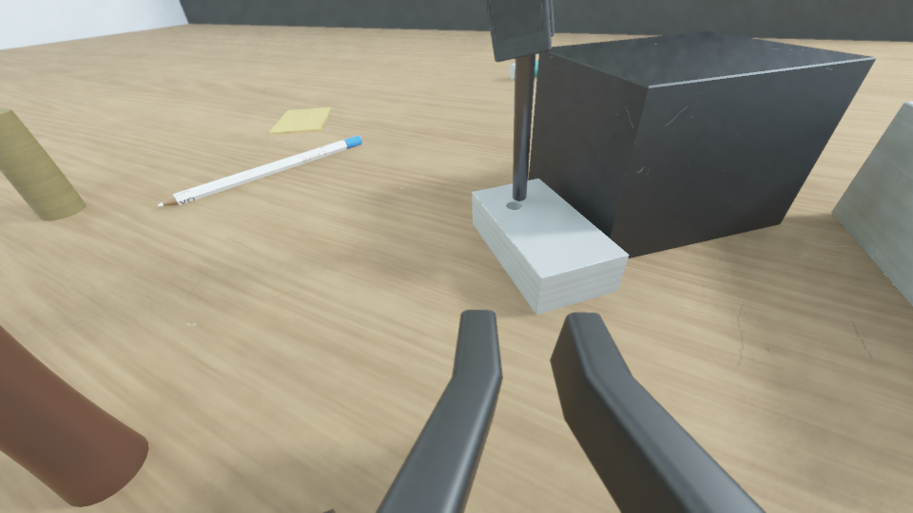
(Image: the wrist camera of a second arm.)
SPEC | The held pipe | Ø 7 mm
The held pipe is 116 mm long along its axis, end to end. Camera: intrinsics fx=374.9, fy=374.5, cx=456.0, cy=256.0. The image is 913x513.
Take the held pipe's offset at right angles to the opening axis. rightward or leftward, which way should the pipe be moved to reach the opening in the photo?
leftward
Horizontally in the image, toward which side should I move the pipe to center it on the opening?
The left.
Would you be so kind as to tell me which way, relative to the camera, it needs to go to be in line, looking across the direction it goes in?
Toward the camera
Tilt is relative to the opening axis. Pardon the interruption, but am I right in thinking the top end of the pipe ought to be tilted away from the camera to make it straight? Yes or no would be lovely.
Yes
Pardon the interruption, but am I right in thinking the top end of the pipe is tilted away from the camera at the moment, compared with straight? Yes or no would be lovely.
No
